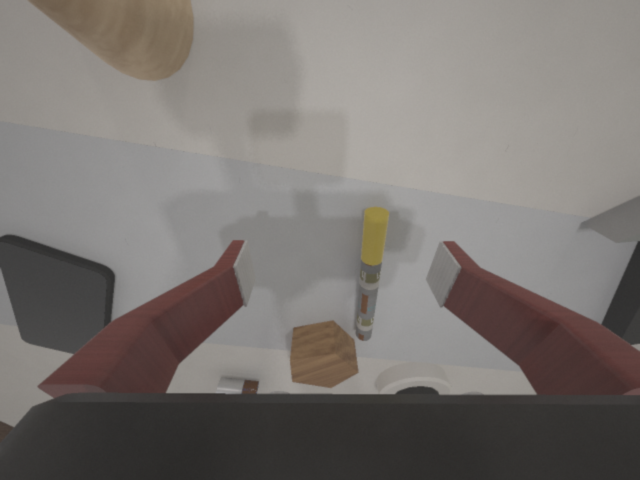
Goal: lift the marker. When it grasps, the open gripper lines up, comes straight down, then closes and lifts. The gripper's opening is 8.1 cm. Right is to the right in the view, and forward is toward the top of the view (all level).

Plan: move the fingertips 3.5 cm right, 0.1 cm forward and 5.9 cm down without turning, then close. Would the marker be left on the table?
No.
